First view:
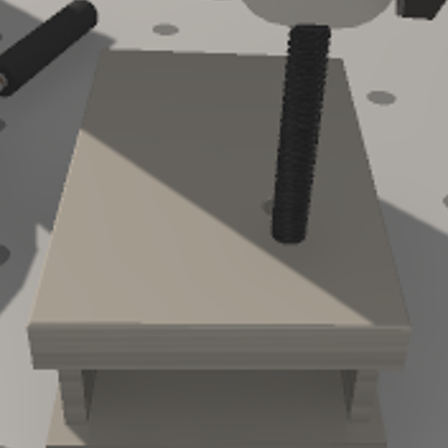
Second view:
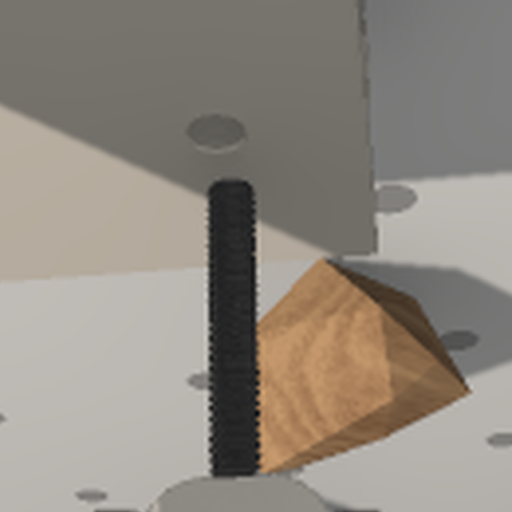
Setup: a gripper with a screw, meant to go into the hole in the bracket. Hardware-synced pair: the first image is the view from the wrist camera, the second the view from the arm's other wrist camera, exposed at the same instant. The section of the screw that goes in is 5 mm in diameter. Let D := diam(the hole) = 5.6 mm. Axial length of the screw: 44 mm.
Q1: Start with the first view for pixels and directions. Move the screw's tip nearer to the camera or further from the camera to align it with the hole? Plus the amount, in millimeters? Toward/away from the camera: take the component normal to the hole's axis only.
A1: 8.0 mm further

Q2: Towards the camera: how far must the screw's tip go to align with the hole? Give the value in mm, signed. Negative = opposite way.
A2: -8.0

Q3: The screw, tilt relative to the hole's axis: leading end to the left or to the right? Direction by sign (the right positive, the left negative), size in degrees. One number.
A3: -1

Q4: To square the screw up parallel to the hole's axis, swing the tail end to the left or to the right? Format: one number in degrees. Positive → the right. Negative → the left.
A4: -1

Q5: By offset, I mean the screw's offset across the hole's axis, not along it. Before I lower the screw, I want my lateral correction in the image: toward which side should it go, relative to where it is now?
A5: The left.

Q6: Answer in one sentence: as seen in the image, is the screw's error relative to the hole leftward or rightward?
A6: Its error is rightward.

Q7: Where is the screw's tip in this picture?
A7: (288, 234)

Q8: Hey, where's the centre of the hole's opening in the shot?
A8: (282, 206)

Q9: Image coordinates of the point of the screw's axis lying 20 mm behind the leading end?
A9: (302, 107)

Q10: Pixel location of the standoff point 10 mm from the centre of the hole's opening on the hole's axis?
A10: (287, 147)

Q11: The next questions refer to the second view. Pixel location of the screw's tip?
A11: (231, 190)

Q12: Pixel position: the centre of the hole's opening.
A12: (216, 134)

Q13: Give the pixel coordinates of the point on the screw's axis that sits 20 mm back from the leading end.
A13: (233, 368)

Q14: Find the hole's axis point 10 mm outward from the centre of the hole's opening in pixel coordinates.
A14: (215, 222)

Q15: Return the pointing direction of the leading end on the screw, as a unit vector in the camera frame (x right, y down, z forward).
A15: [-0.02, -0.92, 0.39]

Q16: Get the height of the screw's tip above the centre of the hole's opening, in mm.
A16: 1.1

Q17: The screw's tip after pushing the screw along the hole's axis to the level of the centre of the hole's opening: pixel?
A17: (231, 181)

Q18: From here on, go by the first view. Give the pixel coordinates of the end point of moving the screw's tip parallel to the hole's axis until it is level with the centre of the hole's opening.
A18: (287, 240)

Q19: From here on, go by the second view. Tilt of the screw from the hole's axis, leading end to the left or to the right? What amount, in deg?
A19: 1 degree left

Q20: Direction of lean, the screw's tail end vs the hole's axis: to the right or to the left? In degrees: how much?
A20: 1 degree right

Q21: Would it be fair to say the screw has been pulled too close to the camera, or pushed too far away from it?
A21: pushed

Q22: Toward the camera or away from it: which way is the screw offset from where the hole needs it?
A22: Away
